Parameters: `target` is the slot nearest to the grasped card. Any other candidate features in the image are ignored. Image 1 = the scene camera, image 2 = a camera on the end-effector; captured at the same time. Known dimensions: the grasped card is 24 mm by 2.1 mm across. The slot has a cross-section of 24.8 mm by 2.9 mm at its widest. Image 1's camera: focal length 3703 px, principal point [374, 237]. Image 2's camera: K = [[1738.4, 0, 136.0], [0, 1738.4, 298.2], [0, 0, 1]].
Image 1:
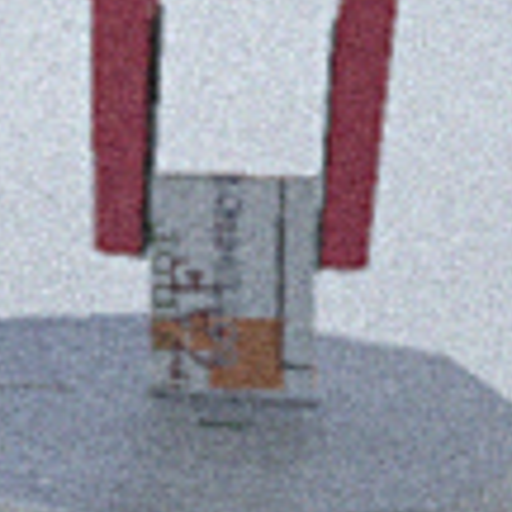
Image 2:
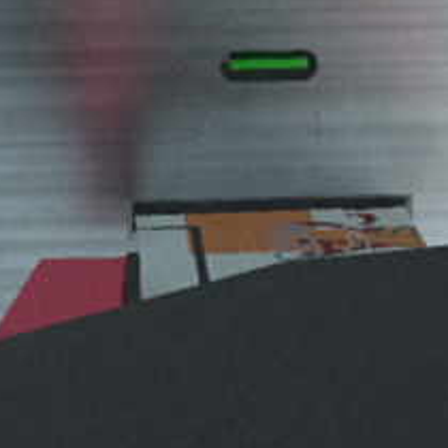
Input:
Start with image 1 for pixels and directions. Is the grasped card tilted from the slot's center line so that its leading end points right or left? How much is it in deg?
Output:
right, 2 degrees
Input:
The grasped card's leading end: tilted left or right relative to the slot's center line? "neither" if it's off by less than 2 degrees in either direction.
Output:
right
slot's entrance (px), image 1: [231, 398]
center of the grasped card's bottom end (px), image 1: [231, 388]
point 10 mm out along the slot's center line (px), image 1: [235, 332]
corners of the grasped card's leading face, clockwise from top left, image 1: [150, 384], [314, 388], [313, 392], [149, 388]
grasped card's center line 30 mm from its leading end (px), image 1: [234, 188]
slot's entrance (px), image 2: [269, 216]
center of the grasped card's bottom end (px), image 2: [270, 222]
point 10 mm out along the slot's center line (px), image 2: [275, 253]
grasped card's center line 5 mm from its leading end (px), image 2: [275, 240]
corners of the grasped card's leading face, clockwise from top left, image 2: [135, 215], [404, 206], [404, 228], [136, 238]
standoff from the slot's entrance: 1.5 mm
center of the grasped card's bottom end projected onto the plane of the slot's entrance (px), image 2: [269, 217]
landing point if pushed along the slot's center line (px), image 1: [231, 398]
